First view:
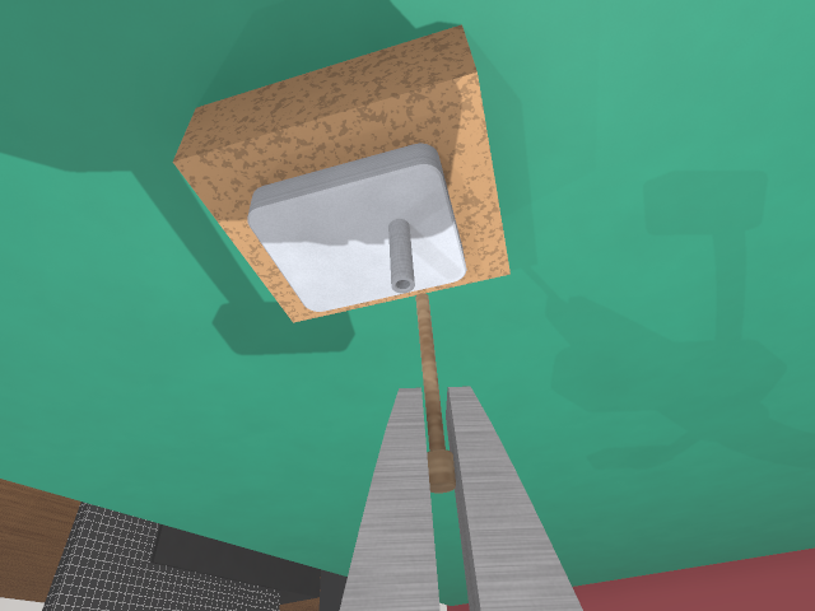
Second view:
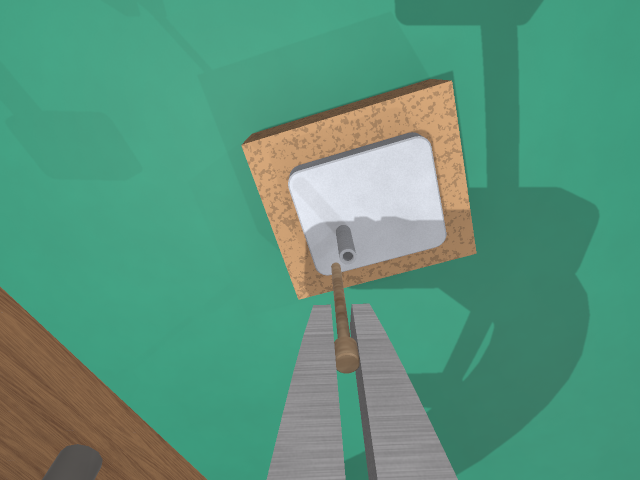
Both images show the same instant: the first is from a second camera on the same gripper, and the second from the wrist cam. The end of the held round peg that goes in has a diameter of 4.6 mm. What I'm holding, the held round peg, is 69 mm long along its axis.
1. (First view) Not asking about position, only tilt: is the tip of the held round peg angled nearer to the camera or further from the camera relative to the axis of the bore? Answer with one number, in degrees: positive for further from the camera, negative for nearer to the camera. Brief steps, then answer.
Tip at [422, 296]
50 mm back along its center line: [435, 424]
If it were straight, that would be at [435, 424]
The difference has a component of 0.0 px nearer to the camera
At about 1.54 px/mm, that's 0.0 / 1.54 = 0.0 mm
Its tail end leans asin(0.0 / 50) = 0° that way
Answer: 0
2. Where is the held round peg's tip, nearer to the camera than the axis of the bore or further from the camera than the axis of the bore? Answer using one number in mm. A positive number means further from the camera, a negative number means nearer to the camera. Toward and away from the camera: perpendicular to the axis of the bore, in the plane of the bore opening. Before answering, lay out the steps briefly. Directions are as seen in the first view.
The first view: tip at [422, 296], bore at [403, 285]
The second view: tip at [335, 266], bore at [347, 256]
Let g be the gap along the axis, d the offset away from the first view's camera, and s the offset to the right in the first view
s ≈ 6.6 mm
In the first view it looks 4.4 mm out along the axis: 0.74 g + 0.67 d - 0.02 s = 4.4
In the second view it looks 3.6 mm out along the axis: 0.45 g - 0.89 d - 0.1 s = 3.6
Solving: g = 7.2 mm, d = -1.2 mm
Answer: -1.2
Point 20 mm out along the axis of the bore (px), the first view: [406, 328]
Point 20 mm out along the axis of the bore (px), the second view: [351, 276]
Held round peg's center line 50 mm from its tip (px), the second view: [343, 329]
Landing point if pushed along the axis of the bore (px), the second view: [335, 259]
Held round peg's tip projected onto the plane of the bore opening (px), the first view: [420, 282]
